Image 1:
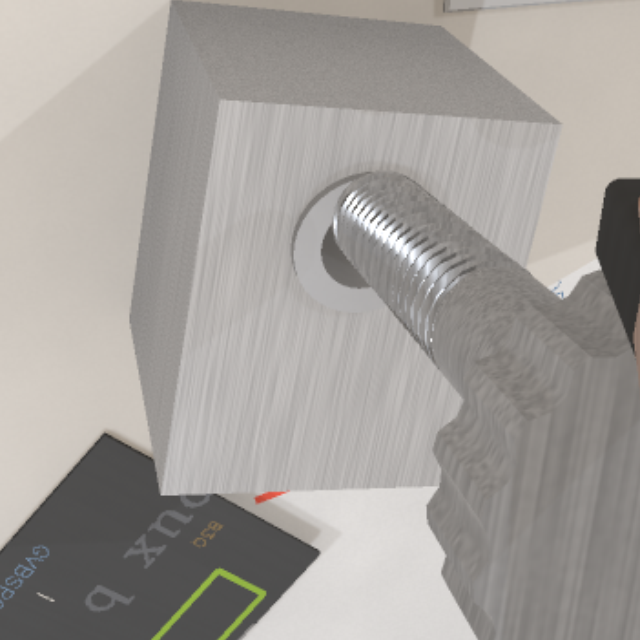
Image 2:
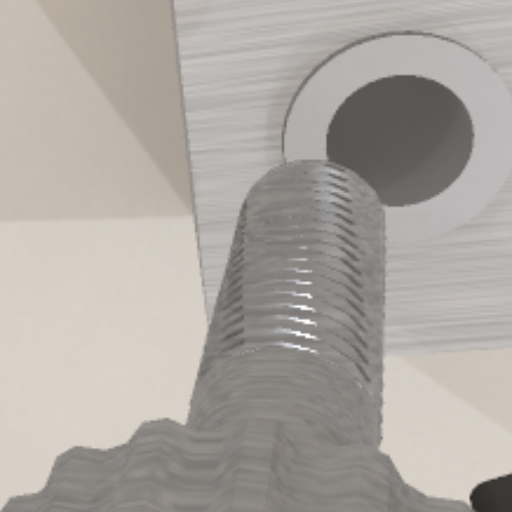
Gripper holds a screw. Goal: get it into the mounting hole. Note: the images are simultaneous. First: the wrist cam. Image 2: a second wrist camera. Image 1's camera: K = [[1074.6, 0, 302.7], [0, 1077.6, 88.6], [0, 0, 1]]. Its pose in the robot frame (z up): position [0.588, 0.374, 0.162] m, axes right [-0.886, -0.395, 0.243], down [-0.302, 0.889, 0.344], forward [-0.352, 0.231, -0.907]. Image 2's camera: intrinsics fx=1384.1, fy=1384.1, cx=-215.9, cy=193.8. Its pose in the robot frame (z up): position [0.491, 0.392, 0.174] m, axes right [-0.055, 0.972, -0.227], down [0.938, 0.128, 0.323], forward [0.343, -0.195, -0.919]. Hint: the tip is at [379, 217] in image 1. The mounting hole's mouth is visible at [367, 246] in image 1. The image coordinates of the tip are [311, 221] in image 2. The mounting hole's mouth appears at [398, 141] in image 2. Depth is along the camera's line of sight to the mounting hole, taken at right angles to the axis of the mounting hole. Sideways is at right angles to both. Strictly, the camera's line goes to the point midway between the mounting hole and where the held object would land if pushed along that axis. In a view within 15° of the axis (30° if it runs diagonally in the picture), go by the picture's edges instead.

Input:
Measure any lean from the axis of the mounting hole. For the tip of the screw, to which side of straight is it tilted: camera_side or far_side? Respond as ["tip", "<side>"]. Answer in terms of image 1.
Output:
["tip", "far_side"]
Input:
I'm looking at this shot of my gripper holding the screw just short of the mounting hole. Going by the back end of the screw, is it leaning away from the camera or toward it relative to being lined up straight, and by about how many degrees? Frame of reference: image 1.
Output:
Toward the camera, 9°
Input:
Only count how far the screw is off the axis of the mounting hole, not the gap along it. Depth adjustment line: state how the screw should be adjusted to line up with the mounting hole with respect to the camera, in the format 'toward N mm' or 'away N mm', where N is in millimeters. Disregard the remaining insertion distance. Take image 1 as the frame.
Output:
away 8.7 mm
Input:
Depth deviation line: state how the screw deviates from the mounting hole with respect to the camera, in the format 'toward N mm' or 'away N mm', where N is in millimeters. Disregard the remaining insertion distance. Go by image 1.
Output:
toward 8.7 mm
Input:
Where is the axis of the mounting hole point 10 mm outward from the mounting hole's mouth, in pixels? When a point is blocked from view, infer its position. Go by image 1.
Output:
[392, 286]
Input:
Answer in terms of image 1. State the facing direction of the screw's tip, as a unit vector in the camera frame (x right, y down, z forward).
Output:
[-0.23, -0.18, 0.96]
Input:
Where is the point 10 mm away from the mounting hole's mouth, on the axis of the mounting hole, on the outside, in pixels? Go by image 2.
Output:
[420, 176]
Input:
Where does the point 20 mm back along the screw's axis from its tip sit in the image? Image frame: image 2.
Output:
[296, 328]
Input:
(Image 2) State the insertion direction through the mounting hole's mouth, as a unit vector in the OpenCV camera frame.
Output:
[0.23, -0.32, 0.92]
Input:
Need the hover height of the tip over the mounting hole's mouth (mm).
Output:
9.6
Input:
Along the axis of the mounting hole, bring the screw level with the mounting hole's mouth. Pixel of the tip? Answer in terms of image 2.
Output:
[298, 185]
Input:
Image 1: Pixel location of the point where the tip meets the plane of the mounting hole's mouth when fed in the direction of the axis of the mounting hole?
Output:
[356, 183]
